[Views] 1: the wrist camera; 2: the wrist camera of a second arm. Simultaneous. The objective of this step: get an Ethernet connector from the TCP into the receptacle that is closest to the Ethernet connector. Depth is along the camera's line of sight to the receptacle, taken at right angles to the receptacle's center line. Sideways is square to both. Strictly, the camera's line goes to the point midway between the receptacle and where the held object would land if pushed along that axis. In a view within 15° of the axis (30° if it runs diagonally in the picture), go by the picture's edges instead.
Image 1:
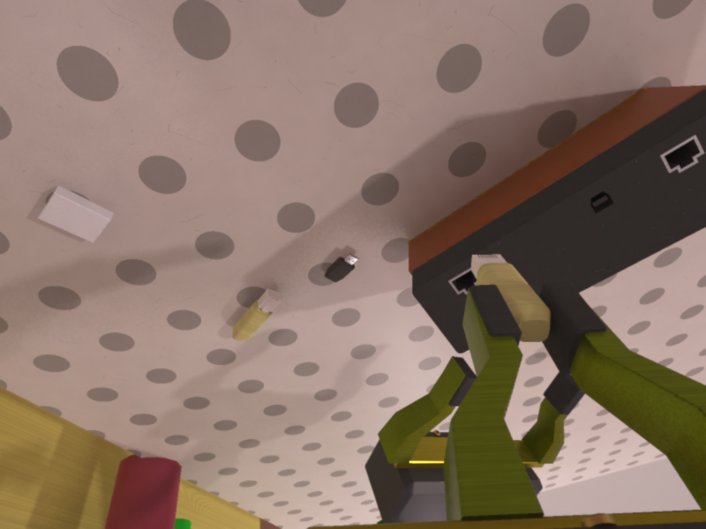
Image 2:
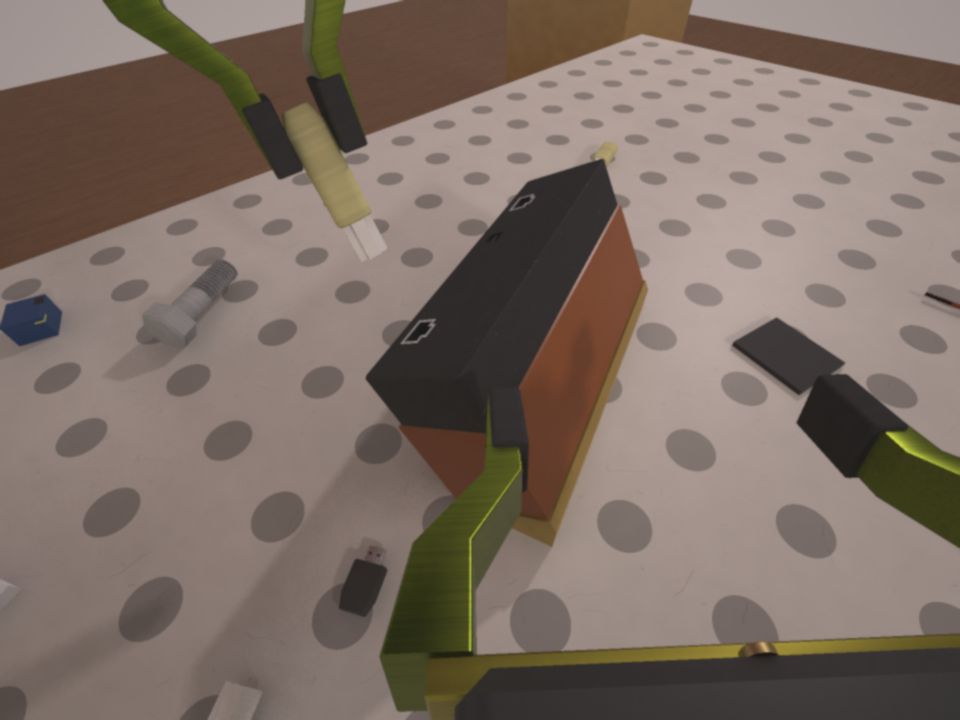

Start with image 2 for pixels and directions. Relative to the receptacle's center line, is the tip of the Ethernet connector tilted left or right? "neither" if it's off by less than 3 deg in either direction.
Left

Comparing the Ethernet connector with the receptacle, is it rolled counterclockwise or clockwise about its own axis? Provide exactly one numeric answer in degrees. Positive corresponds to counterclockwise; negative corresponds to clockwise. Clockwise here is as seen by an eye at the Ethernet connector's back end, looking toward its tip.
-36

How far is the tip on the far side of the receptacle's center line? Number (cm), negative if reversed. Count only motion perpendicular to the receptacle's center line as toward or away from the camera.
2.22

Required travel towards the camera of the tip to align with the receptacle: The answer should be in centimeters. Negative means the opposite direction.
2.22

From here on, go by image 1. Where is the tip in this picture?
(485, 261)

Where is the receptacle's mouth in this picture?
(465, 280)

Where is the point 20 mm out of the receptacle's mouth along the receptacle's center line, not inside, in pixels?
(470, 298)

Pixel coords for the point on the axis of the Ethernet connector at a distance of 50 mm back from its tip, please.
(526, 322)

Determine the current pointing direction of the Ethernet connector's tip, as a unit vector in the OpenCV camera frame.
[0.04, -0.38, 0.92]

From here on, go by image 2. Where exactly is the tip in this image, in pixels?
(373, 254)

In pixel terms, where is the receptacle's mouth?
(418, 331)

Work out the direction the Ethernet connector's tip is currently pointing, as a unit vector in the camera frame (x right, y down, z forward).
[0.36, 0.77, 0.52]

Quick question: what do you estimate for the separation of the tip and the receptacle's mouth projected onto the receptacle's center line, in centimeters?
2.88 cm

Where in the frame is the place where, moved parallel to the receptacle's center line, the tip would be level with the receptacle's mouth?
(410, 310)

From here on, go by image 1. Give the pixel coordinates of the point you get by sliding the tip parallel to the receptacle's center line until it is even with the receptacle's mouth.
(475, 239)
